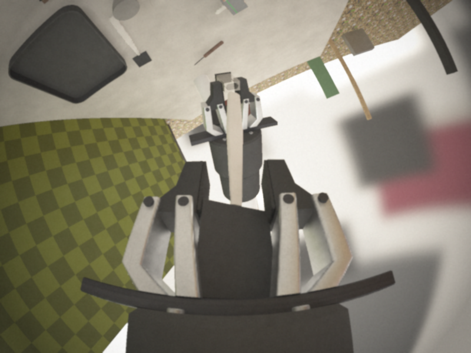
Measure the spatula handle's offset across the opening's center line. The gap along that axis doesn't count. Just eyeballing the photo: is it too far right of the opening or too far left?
It's too far left.

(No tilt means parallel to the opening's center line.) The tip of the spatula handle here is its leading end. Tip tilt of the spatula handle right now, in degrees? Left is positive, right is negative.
-17°

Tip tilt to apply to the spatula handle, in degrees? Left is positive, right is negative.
+17°

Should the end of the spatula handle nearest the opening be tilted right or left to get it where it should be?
left

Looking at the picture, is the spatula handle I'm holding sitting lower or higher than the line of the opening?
higher

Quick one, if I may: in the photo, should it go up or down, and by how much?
Down, 3 mm

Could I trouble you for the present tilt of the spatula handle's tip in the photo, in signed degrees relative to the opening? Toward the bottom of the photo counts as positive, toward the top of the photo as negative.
-2°

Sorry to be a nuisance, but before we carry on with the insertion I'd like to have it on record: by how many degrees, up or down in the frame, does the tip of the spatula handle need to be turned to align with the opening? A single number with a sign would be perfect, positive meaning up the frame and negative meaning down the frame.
-2°

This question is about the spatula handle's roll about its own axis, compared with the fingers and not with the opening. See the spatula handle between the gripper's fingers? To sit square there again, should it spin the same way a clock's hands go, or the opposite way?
It should spin the opposite way to a clock's hands, by 22°.

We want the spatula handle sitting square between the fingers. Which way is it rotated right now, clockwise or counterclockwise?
Right now it's rotated clockwise, by 22°.

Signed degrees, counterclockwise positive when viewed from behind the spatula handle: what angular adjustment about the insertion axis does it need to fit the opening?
+23

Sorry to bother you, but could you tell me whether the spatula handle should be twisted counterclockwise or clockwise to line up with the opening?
Counterclockwise

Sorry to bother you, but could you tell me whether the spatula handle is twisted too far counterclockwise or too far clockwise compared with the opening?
Clockwise
